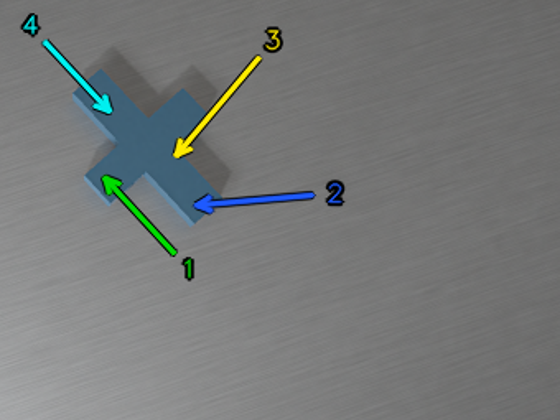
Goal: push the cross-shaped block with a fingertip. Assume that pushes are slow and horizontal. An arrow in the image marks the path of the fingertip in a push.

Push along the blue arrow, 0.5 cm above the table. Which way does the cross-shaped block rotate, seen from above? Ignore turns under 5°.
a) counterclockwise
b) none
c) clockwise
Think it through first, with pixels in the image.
The push goes from (312, 195) to (196, 205).
In the image, it goes mostly left.
The center of mass is at (145, 147).
The push's line passes below the center of mass.
Pushing left, below the center of mass, turns it clockwise.
Answer: c
